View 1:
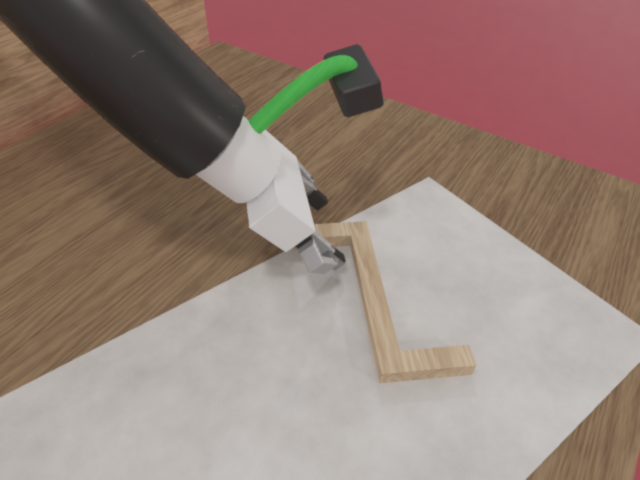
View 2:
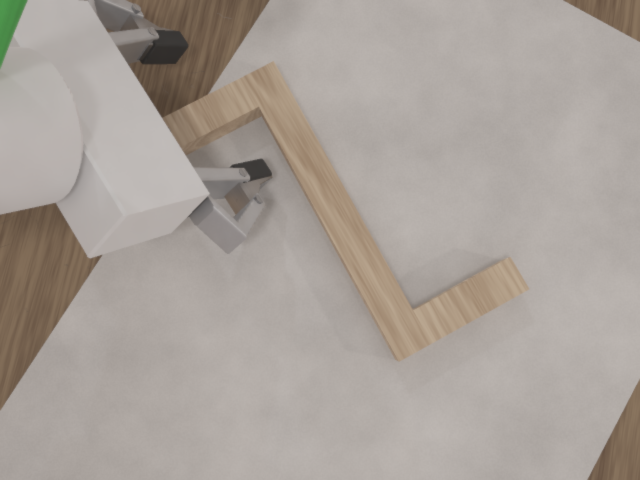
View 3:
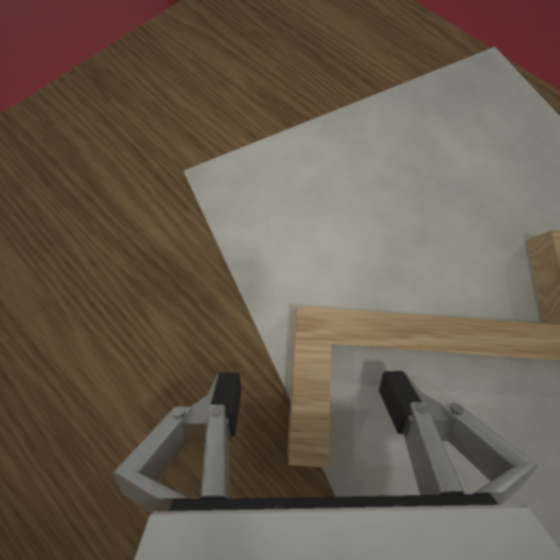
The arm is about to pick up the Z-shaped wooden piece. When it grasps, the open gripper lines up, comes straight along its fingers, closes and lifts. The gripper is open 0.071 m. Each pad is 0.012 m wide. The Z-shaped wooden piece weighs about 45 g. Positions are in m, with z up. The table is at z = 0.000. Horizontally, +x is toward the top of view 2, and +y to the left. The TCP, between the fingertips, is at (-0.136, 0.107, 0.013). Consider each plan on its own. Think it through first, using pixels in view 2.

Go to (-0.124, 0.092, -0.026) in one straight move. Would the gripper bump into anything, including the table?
Path of the gripper's tip: (217, 109) to (256, 114)
Height above the table: 0.013 m to -0.026 m
After 0.010 m, a finger hits the table at (177, 53).
Answer: Yes.

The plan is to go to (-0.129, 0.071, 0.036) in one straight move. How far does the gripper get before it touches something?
Path of the gripper's tip: (217, 109) to (285, 80)
Height above the table: 0.013 m to 0.036 m
Nothing is in the way.
Answer: All the way

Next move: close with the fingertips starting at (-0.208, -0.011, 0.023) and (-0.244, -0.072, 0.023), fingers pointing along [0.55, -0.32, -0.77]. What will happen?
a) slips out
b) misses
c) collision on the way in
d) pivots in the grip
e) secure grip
Open fingertips: (453, 245) and (583, 319)
Their height above the table: 0.023 m
Way in: clear.
Between the pads: nothing. They close 0.005 m short of it.
Answer: b
